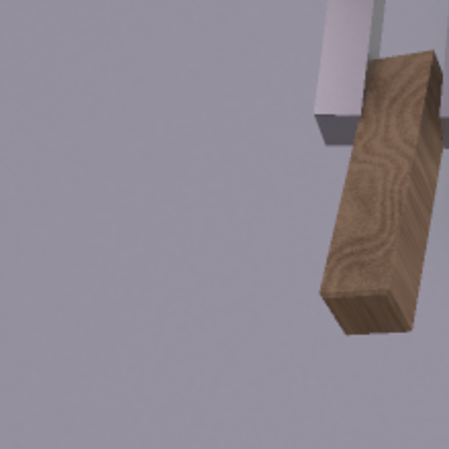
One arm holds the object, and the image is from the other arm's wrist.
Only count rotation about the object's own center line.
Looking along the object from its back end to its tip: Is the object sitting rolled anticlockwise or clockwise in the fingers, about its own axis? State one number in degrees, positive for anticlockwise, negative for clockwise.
-14
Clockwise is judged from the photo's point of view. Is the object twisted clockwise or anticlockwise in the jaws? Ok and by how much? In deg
Anticlockwise, 14°
